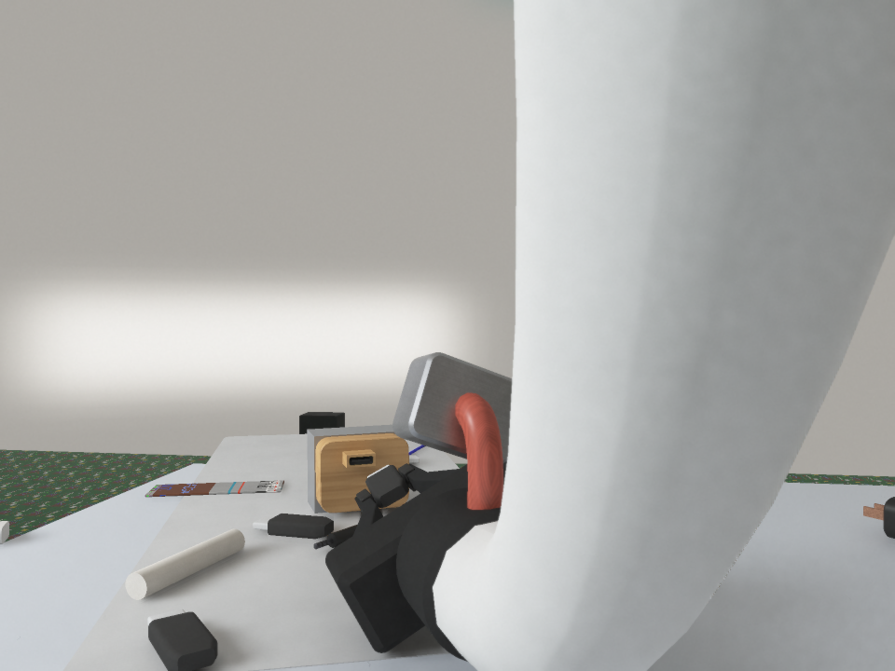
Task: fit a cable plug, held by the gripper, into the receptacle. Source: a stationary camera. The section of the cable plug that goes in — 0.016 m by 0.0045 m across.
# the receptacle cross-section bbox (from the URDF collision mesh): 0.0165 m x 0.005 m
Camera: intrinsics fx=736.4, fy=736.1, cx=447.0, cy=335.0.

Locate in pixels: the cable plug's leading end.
(379, 473)
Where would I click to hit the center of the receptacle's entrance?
(361, 460)
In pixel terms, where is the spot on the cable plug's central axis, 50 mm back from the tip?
(392, 496)
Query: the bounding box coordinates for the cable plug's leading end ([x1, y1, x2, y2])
[367, 464, 391, 481]
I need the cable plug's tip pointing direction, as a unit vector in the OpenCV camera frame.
[-0.24, -0.07, 0.97]
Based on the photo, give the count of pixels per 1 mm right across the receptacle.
1.4
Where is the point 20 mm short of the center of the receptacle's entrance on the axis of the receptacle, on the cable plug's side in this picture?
(367, 466)
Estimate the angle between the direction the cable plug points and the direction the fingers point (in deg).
6°
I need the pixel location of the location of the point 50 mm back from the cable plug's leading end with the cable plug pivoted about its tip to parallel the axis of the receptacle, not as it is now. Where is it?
(400, 491)
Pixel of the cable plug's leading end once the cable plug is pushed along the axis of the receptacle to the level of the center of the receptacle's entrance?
(364, 460)
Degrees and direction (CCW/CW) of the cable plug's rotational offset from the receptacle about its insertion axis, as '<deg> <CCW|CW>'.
28 CCW
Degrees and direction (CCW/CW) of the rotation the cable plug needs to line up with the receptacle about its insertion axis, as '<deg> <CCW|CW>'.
28 CW
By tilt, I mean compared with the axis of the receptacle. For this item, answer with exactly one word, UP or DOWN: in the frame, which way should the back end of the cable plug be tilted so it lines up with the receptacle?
UP
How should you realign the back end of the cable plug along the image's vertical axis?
Tilt it up
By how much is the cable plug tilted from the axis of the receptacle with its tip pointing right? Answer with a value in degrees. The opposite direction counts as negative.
5
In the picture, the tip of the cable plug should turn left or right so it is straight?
left
